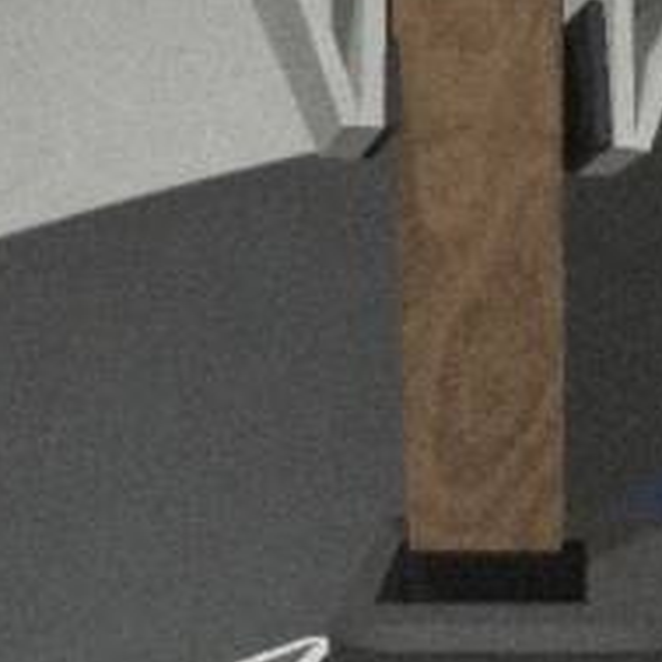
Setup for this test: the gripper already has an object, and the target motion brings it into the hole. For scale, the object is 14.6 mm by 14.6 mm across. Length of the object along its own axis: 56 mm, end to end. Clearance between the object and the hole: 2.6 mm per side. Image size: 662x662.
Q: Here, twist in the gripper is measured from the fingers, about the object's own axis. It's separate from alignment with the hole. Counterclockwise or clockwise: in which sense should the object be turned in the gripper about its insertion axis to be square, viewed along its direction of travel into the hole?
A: Counterclockwise
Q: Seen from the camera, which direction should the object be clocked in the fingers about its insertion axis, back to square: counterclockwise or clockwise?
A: counterclockwise
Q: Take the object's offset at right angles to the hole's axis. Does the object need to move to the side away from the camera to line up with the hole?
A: No
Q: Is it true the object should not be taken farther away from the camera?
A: Yes
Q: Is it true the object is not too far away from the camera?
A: No
